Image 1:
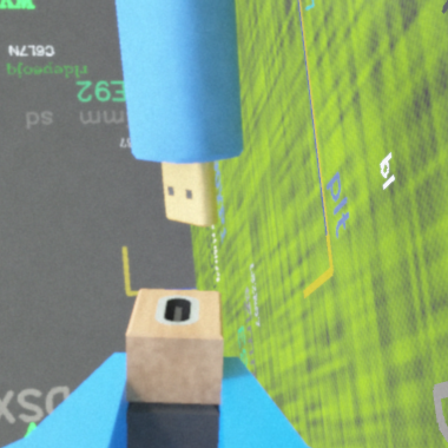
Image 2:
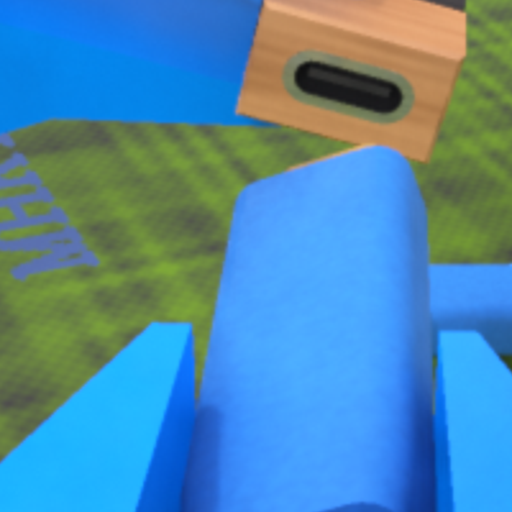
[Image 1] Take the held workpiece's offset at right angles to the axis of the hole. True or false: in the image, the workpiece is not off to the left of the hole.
True
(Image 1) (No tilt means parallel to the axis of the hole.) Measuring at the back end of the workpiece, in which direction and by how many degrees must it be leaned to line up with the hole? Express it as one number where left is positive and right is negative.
-6°
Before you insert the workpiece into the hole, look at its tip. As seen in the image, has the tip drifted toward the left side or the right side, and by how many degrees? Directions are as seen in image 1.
The right side, 6 degrees
